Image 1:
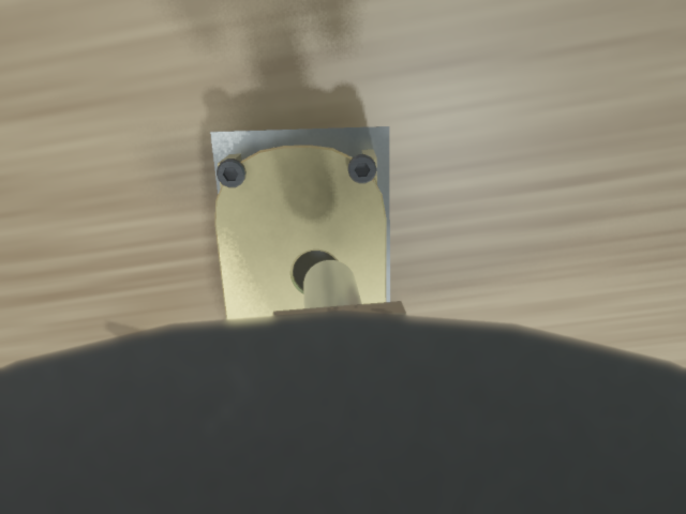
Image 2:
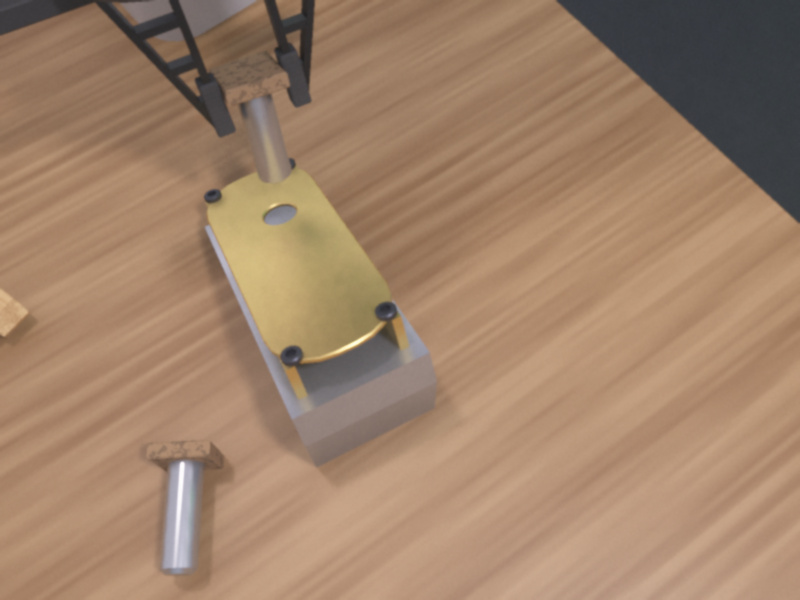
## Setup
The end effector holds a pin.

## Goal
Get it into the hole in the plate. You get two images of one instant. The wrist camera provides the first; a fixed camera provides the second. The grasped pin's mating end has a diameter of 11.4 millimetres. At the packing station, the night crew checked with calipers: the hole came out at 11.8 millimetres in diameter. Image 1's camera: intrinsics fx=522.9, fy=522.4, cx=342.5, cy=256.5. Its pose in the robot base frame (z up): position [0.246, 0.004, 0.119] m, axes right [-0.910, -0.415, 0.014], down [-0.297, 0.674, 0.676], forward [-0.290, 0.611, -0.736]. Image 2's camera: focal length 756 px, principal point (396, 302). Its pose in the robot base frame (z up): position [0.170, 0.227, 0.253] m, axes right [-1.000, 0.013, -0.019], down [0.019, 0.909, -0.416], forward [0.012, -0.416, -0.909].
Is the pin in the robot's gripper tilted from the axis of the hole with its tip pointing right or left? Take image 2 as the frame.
Left
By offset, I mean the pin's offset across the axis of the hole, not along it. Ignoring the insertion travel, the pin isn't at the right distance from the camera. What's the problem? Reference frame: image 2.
It's too far from the camera.
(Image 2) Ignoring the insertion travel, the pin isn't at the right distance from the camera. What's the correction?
Bring it closer to the camera.
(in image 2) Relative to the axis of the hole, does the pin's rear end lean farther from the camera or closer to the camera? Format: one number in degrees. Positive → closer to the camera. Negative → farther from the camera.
-1
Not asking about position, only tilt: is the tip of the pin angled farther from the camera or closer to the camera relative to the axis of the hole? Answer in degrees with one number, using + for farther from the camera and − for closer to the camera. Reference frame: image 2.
-1
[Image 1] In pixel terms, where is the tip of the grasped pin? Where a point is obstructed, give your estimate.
(329, 282)
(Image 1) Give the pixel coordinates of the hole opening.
(316, 273)
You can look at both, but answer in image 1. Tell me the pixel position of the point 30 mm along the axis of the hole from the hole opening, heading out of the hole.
(309, 331)
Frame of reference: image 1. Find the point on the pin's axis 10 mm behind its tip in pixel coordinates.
(332, 300)
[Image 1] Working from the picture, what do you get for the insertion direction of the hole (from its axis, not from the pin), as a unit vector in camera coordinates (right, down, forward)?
[0.00, -0.34, 0.94]
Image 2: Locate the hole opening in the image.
(279, 213)
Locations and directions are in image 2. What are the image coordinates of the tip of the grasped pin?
(276, 177)
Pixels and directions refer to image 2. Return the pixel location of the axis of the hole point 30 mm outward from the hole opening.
(251, 140)
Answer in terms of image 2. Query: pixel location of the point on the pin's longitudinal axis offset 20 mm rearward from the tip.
(261, 125)
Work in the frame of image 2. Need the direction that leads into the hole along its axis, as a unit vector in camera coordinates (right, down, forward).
[0.19, 0.69, 0.69]
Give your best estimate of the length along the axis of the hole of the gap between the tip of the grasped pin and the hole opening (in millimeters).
12.2
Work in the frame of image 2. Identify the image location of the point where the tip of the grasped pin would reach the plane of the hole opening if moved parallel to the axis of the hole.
(286, 205)
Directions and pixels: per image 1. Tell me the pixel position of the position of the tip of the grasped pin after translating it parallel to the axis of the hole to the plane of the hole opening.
(330, 262)
